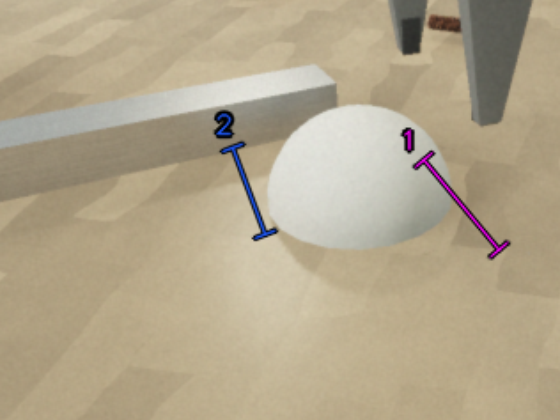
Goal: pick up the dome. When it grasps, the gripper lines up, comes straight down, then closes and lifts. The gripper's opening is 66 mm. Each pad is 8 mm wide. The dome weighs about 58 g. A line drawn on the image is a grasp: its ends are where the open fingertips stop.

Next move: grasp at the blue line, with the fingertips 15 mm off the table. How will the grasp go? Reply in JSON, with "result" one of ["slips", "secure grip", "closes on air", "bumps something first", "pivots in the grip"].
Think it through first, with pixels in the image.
Open fingertips: [232, 147] and [265, 234]
Way in: clear.
Between the pads: nothing. They close 7 mm to the side of it.
Answer: {"result": "closes on air"}
